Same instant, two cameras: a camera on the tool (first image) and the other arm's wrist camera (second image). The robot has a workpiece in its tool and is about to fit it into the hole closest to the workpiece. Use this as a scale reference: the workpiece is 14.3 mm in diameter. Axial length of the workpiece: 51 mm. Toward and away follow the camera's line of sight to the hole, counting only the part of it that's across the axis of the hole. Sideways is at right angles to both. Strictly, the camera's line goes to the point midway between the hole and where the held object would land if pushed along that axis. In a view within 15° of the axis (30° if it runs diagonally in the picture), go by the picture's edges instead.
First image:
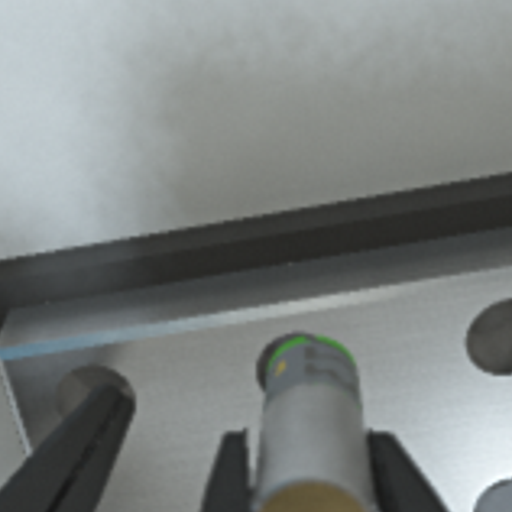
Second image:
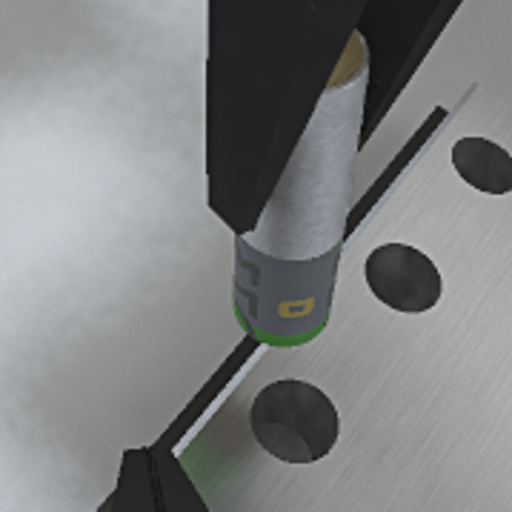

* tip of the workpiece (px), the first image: (312, 377)
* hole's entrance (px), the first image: (297, 370)
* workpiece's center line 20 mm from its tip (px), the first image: (312, 428)
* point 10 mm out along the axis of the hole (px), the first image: (301, 397)
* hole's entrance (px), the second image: (295, 420)
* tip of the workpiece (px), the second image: (281, 306)
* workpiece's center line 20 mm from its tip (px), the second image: (289, 221)
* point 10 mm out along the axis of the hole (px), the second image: (309, 394)
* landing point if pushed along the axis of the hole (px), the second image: (253, 375)
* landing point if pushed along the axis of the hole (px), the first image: (302, 318)
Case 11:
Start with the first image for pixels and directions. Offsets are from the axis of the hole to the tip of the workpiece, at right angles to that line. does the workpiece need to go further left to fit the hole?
yes
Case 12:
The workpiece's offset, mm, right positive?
2.3 mm
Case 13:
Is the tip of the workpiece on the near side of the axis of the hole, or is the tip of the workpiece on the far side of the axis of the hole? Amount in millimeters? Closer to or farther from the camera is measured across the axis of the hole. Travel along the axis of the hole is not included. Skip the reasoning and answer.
10.1 mm to the near side
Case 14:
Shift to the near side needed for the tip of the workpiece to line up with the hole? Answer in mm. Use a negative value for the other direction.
-10.1
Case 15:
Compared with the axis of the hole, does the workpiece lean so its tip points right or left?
right
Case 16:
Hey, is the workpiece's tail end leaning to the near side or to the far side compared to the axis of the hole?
near side
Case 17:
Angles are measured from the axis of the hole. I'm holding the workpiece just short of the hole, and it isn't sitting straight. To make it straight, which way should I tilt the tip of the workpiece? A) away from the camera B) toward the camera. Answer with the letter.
B
